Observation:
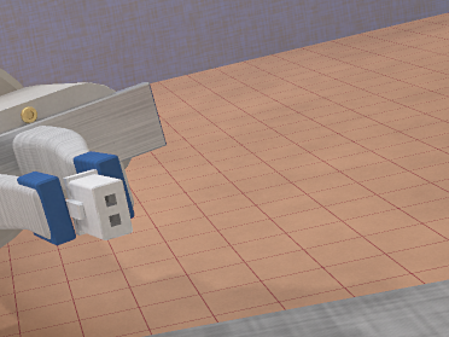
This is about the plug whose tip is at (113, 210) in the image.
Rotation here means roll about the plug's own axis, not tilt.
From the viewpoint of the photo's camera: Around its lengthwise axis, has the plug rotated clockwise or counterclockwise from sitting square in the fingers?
clockwise
